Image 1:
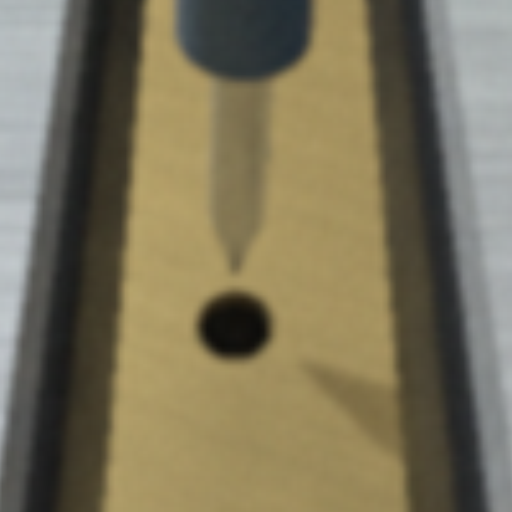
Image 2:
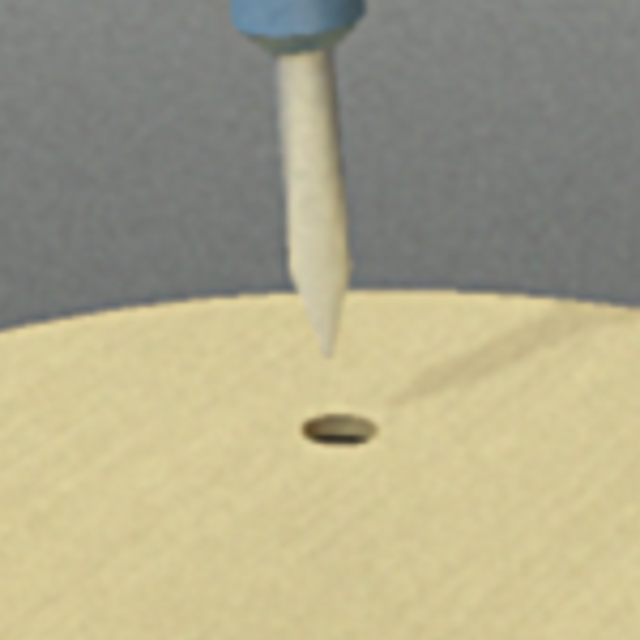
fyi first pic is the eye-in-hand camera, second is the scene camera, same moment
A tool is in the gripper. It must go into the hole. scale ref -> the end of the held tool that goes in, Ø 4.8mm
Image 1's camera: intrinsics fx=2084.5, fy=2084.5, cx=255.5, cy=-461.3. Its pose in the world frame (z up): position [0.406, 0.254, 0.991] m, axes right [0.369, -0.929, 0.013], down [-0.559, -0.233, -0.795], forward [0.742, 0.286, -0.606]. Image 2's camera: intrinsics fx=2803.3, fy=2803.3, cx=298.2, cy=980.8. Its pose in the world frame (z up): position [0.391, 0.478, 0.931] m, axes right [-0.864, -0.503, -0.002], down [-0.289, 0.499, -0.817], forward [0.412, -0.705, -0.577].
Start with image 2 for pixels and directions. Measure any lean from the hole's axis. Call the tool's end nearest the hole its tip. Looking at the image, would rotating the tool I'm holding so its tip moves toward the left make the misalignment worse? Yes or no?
No
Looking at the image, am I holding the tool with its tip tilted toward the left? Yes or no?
No
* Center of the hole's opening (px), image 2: (339, 430)
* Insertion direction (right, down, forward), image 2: [0.00, 0.82, 0.58]
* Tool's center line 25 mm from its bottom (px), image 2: (302, 45)
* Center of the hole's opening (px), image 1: (235, 325)
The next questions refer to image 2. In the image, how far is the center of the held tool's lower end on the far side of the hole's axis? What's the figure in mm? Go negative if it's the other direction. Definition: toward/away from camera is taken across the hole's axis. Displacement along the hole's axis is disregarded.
0.1
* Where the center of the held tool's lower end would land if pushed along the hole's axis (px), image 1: (234, 315)
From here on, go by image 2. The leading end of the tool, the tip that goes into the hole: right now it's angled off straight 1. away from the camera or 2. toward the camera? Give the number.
2
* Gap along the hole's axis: 6.4 mm
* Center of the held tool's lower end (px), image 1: (235, 270)
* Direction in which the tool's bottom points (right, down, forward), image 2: [0.09, 0.83, 0.55]
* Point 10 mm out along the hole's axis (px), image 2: (340, 314)
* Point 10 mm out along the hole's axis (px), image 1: (235, 254)
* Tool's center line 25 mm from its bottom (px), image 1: (243, 51)
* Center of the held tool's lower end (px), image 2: (328, 356)
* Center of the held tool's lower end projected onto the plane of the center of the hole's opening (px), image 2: (328, 429)
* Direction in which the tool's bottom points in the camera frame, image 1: [-0.03, 0.85, 0.53]
